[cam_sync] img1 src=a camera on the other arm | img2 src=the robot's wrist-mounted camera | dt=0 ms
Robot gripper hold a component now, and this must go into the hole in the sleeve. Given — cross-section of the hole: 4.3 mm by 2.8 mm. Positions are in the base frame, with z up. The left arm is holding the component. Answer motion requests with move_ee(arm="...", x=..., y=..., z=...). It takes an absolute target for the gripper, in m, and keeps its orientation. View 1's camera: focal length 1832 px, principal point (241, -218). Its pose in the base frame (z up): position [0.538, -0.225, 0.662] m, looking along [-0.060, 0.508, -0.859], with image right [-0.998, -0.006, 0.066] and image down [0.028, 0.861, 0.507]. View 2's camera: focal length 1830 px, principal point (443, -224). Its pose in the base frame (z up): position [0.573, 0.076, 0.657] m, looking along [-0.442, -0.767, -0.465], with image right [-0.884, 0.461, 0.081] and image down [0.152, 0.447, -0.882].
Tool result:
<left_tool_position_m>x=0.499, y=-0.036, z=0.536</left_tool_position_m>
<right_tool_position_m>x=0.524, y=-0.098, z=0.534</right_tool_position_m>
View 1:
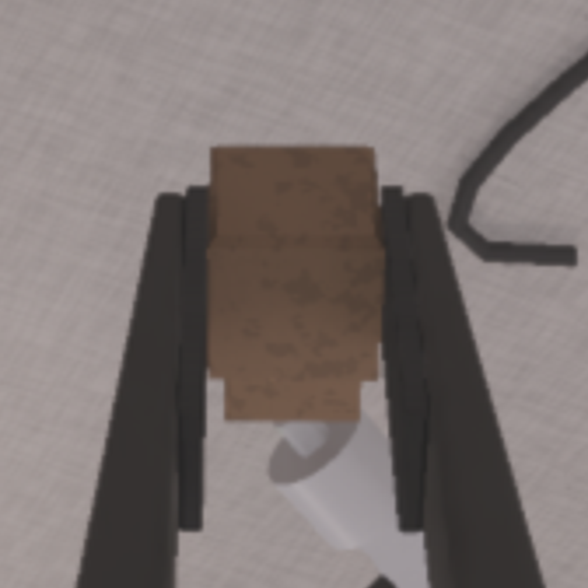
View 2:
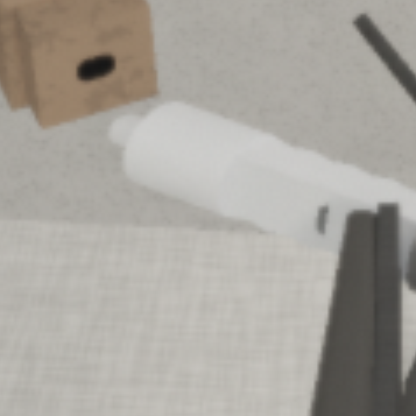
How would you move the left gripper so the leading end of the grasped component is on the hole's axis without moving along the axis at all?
move_ee(arm="left", x=0.499, y=-0.036, z=0.539)
